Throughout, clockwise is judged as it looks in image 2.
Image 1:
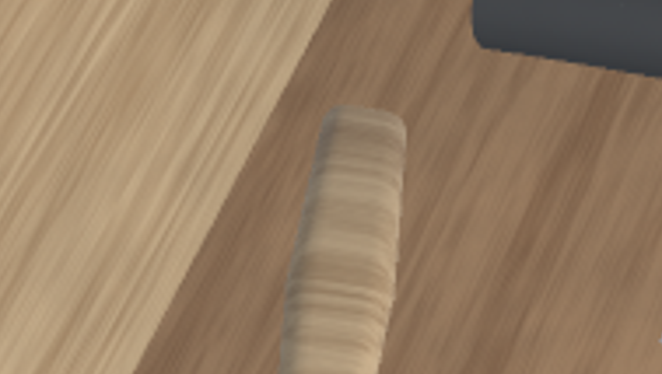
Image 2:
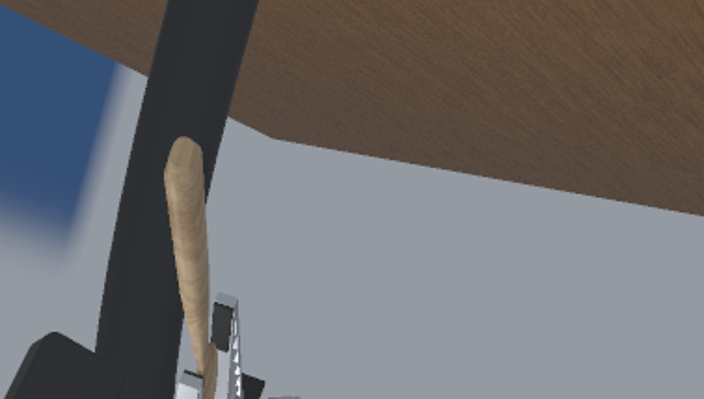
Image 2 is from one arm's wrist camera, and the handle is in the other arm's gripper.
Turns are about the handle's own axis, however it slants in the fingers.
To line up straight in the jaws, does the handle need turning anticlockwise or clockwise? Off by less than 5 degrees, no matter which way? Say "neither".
Clockwise

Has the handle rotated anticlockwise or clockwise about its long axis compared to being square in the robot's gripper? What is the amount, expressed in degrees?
Anticlockwise, 8 degrees
